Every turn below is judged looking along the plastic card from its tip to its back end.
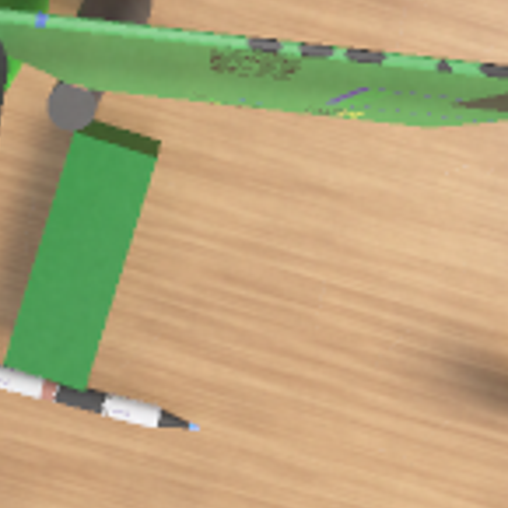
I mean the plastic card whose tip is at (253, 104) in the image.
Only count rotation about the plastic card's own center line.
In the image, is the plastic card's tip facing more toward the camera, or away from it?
away

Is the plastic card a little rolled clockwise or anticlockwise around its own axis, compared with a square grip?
anticlockwise
